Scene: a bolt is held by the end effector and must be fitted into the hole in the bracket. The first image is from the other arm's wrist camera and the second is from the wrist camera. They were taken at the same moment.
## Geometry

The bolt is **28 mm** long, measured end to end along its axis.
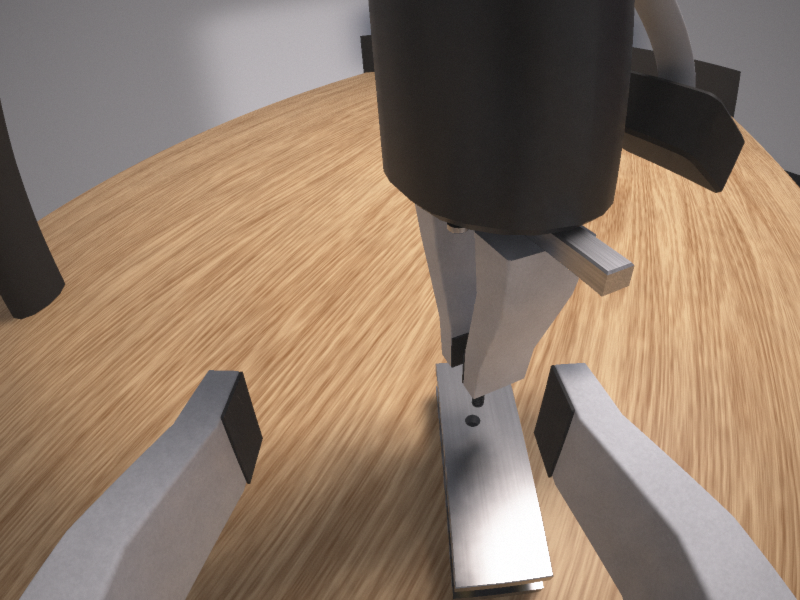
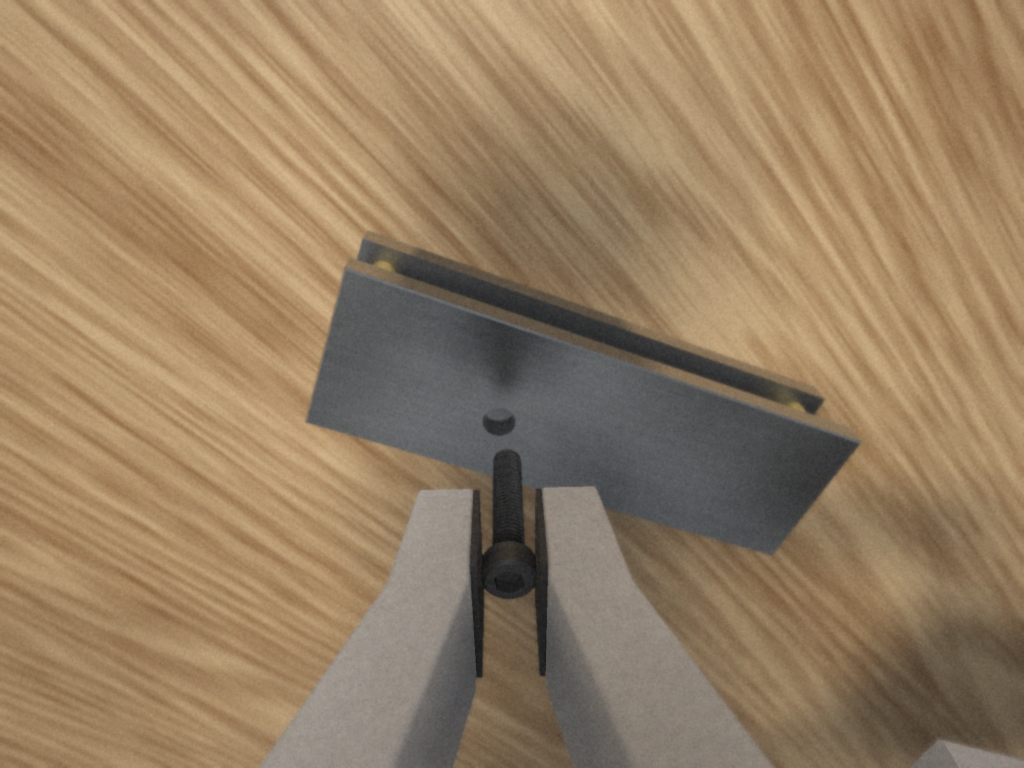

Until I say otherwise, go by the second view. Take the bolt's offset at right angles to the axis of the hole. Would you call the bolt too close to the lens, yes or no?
Yes
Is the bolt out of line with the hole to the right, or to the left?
right
